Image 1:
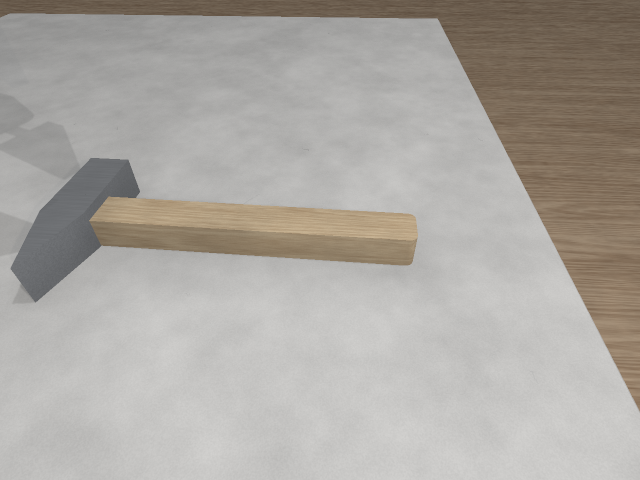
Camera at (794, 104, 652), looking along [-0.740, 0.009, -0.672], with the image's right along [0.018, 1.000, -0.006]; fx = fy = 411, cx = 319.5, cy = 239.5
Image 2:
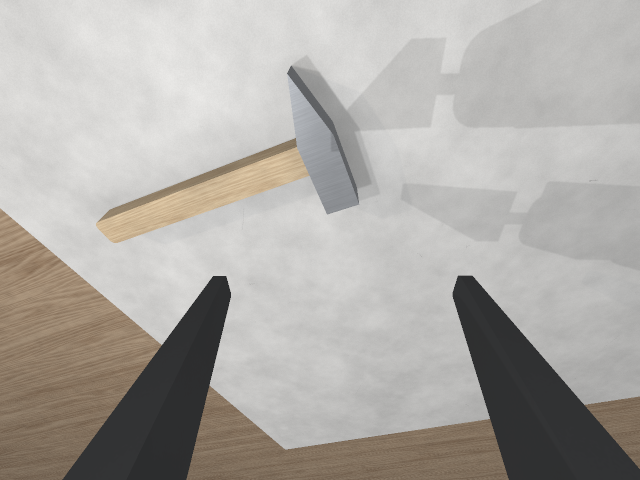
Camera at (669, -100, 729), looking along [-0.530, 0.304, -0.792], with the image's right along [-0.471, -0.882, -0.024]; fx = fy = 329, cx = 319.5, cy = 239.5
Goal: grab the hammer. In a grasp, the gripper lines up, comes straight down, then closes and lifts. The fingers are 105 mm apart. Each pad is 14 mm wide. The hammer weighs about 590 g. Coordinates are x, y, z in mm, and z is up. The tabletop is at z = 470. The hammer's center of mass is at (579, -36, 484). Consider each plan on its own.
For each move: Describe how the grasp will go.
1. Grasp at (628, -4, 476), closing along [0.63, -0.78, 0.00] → A finger hits the hammer on the way in.
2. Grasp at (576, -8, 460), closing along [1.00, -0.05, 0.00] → A finger hits the table on the way in.
